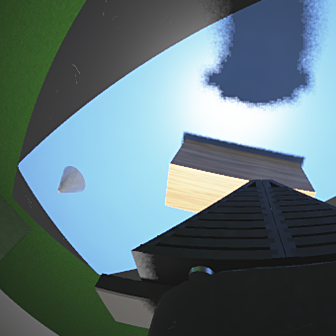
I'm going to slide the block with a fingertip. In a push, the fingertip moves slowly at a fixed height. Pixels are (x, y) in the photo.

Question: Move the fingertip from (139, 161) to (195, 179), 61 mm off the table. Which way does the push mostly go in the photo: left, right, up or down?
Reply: right

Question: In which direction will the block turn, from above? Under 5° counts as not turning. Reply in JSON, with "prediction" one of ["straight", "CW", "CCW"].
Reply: {"prediction": "straight"}
